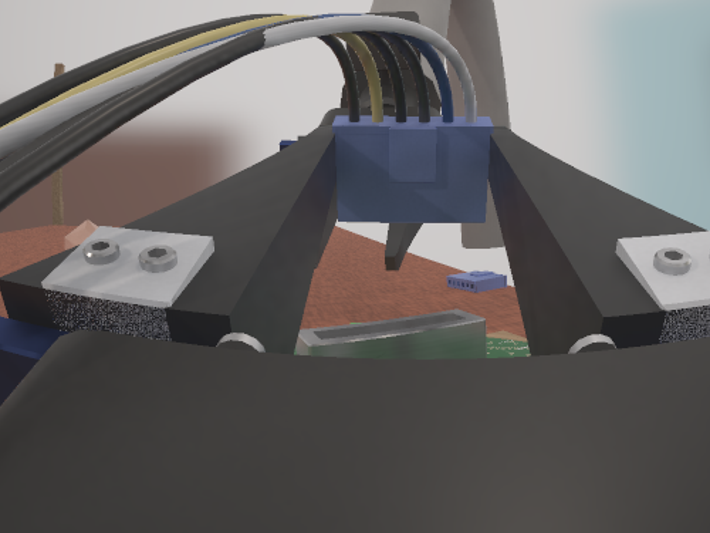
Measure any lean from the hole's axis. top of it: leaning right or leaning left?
right
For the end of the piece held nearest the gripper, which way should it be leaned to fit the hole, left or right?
left
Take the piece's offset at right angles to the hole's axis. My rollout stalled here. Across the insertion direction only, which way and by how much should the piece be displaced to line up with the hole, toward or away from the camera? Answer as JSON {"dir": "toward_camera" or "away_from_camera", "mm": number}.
{"dir": "toward_camera", "mm": 8.7}
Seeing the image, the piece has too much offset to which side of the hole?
The right
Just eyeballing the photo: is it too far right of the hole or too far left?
It's too far right.
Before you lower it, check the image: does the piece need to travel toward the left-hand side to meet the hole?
Yes
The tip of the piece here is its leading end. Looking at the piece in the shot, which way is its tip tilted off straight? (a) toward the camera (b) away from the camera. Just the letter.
b
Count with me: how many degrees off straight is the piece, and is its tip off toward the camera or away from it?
23 degrees, away from the camera.
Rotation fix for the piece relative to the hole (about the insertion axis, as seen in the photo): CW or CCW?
CCW
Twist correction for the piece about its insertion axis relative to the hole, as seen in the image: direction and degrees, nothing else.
counterclockwise 23°
